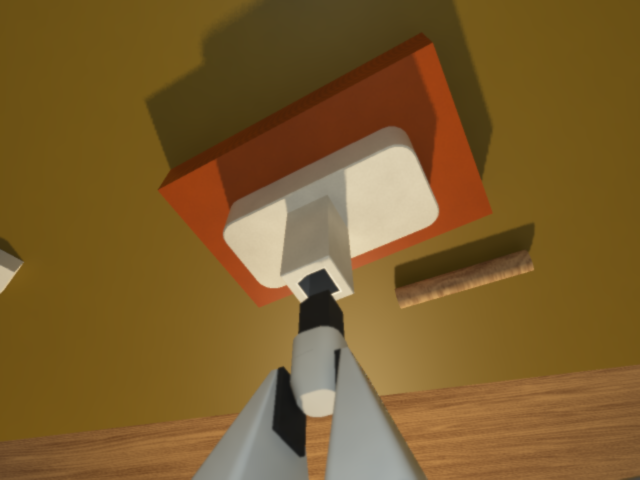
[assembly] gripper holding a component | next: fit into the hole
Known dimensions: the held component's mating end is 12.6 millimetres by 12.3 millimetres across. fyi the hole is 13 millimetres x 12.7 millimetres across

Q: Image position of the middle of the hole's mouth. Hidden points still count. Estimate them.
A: [317, 285]

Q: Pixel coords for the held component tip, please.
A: [320, 306]

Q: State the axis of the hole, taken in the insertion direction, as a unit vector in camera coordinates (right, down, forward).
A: [0.00, -0.58, 0.81]

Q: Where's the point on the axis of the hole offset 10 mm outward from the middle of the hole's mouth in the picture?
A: [317, 304]

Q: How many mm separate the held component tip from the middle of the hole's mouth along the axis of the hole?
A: 10.2 mm

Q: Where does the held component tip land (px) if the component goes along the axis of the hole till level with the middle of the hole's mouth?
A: [320, 286]

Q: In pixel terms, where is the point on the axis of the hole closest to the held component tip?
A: [317, 304]

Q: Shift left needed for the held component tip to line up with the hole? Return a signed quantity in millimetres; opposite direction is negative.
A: 1.1

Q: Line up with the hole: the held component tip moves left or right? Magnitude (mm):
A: Left, 1.1 mm

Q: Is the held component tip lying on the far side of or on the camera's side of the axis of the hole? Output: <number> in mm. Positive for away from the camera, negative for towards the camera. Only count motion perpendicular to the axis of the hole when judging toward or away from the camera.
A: 0.8

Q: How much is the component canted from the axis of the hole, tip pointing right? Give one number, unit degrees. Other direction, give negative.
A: 0.0

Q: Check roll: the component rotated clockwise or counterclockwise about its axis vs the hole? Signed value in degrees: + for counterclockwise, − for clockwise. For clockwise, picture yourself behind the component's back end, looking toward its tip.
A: -2.7
